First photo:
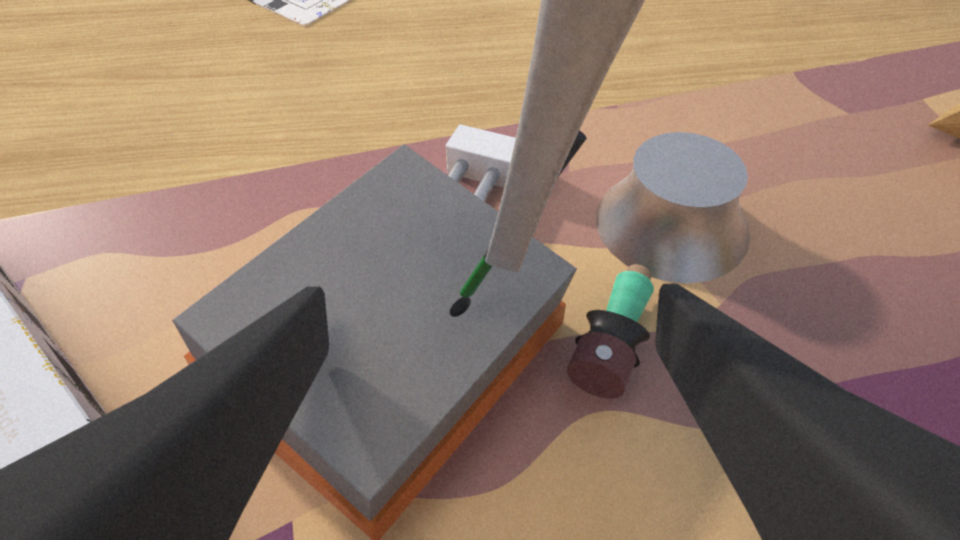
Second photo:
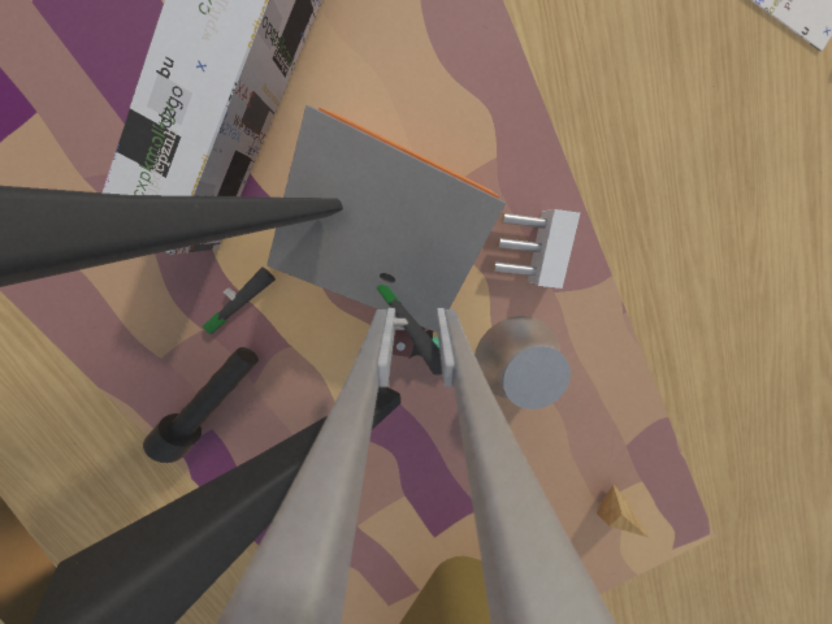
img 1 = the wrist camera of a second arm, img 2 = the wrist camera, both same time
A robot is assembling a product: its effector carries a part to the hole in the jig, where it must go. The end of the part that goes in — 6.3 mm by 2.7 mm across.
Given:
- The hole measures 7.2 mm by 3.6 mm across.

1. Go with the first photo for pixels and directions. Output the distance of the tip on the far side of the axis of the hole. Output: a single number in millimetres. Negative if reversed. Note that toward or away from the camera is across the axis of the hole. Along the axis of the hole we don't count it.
-1.2

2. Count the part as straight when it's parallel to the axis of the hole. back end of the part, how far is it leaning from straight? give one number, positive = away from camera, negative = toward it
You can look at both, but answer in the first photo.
+29°

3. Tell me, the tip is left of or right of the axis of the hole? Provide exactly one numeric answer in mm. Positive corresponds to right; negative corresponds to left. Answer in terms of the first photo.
0.7

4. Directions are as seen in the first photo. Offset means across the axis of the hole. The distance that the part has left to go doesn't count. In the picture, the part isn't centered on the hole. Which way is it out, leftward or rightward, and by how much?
Rightward, 0.7 mm

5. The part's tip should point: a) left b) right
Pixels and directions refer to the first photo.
b

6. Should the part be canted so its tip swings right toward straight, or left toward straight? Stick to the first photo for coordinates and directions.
Right

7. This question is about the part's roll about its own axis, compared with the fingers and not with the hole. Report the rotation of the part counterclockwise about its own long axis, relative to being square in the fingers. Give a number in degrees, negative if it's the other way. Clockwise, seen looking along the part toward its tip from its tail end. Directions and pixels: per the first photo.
-29
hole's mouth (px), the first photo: [460, 306]
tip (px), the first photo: [466, 292]
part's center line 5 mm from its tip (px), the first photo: [477, 276]
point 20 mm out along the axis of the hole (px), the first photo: [470, 262]
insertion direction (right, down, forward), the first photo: [-0.14, 0.53, 0.83]
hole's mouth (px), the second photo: [387, 278]
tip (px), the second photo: [382, 287]
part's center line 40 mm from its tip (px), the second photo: [435, 358]
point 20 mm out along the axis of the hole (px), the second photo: [383, 296]
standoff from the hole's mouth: 9.2 mm
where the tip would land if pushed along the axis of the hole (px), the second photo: [384, 279]
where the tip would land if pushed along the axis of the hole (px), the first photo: [462, 311]
